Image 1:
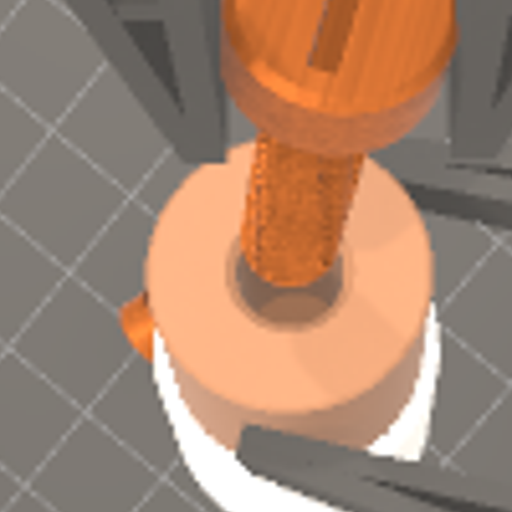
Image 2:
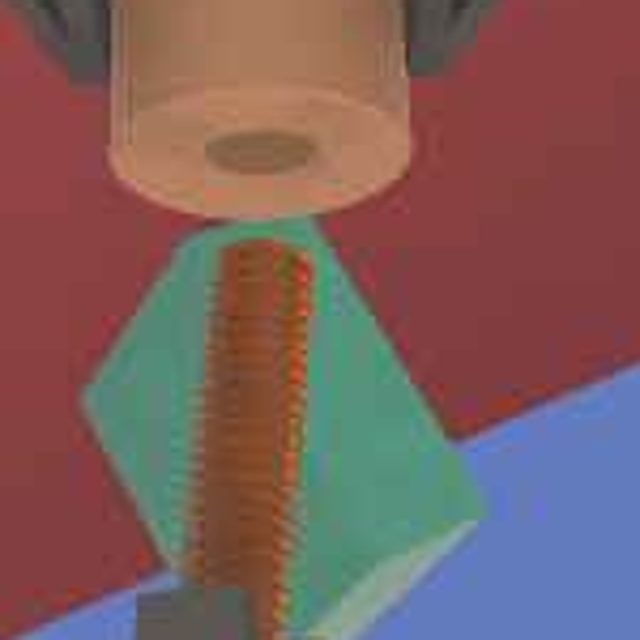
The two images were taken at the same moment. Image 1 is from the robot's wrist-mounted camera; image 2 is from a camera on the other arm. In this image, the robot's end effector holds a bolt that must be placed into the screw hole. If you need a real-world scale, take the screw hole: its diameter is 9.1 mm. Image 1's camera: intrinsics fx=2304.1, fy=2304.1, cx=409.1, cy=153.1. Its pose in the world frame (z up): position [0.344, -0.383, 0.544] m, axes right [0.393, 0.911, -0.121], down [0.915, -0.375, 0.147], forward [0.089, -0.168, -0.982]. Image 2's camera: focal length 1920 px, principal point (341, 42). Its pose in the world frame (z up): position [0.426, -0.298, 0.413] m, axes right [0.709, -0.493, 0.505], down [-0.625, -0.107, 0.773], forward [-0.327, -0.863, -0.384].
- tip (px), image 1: (289, 242)
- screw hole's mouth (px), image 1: (289, 270)
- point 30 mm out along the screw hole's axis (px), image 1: (279, 158)
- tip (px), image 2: (264, 260)
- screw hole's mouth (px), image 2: (261, 161)
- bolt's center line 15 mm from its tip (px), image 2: (246, 446)
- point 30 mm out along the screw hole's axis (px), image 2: (270, 540)
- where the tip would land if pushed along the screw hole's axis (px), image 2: (261, 160)
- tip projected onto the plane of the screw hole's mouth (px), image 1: (291, 271)
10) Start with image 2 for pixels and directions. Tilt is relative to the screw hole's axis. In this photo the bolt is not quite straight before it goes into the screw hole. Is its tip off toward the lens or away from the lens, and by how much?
Away from the lens, 4.4°
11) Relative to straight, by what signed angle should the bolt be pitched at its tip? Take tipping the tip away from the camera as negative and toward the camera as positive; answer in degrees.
+4.4°
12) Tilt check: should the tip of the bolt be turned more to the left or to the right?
left
